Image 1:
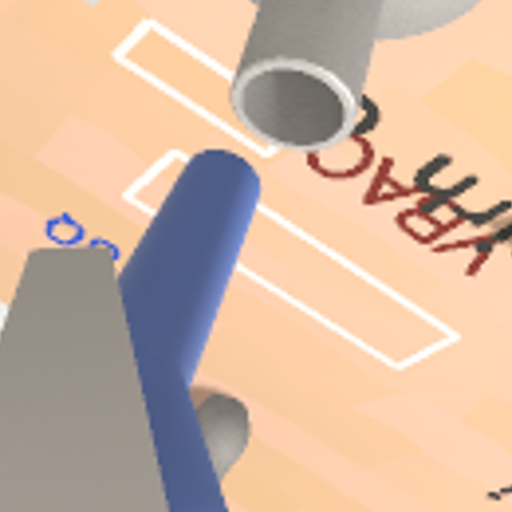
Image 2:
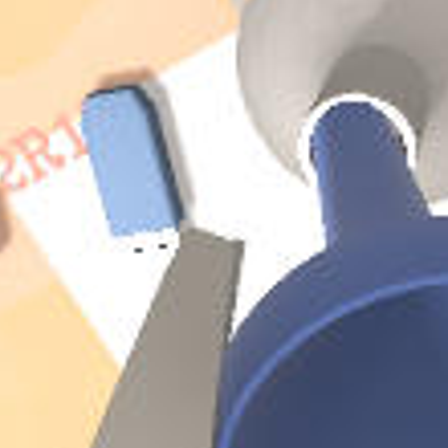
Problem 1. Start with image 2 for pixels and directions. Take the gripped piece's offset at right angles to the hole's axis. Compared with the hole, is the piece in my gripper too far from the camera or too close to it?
It's too close to the camera.

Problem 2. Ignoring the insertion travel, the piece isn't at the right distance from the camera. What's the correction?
Move it farther from the camera.

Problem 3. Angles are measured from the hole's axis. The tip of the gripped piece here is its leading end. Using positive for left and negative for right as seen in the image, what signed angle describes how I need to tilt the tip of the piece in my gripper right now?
-14°
